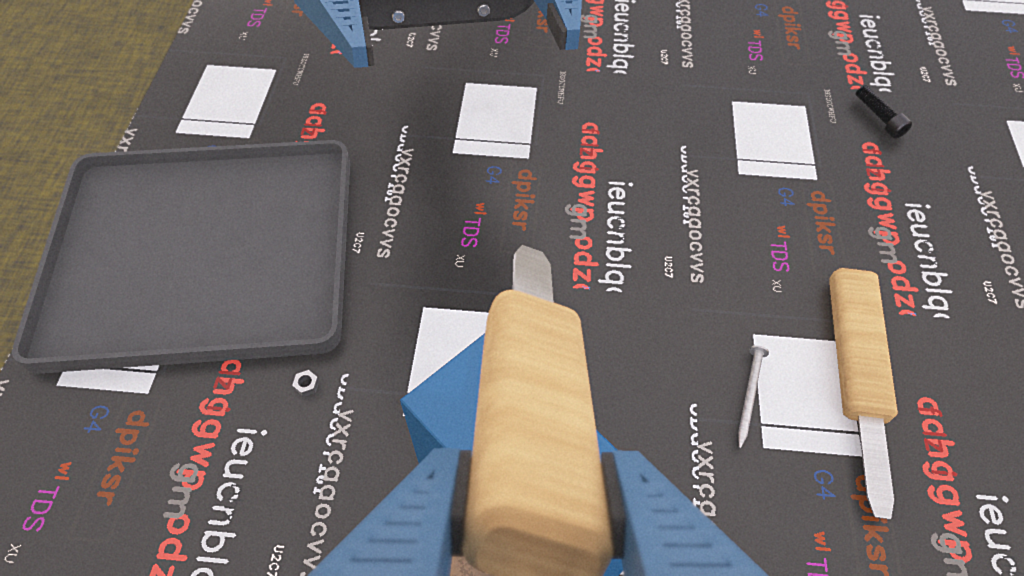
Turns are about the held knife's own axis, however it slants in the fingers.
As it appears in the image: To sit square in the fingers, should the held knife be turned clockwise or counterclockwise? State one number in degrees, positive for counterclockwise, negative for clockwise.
20

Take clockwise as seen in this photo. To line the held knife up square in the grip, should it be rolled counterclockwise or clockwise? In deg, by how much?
Counterclockwise, 20°

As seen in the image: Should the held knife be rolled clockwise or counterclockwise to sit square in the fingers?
Counterclockwise
